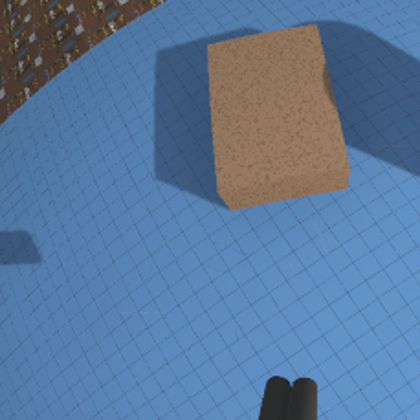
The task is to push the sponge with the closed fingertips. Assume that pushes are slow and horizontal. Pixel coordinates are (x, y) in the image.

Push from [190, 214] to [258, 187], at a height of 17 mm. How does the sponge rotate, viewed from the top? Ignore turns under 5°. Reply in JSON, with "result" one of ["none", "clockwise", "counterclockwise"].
{"result": "counterclockwise"}
